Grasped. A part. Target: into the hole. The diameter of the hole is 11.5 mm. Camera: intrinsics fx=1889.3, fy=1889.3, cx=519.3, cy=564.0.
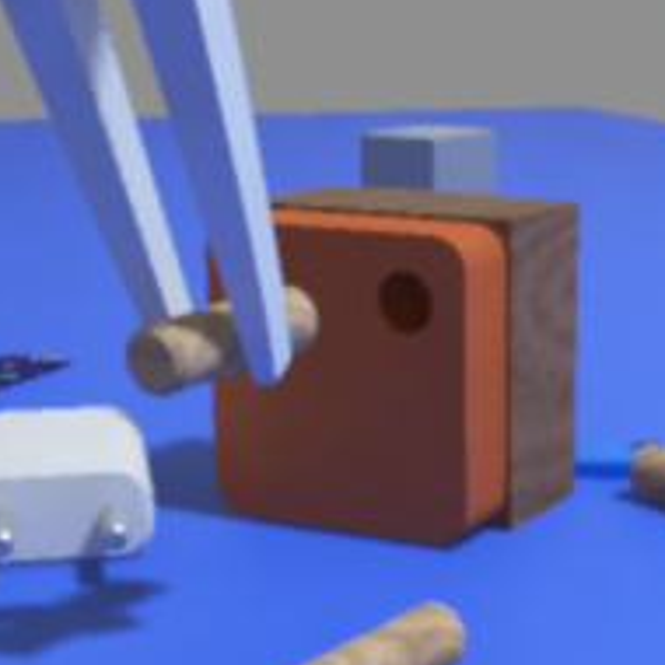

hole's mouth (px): [404, 302]
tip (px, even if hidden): [292, 318]
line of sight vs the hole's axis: 30.3 deg
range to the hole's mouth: 34.2 cm
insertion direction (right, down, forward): [0.43, -0.28, 0.86]
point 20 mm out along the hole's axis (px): [348, 321]
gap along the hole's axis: 37 mm
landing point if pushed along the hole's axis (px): [403, 283]
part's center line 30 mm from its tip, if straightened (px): [184, 351]
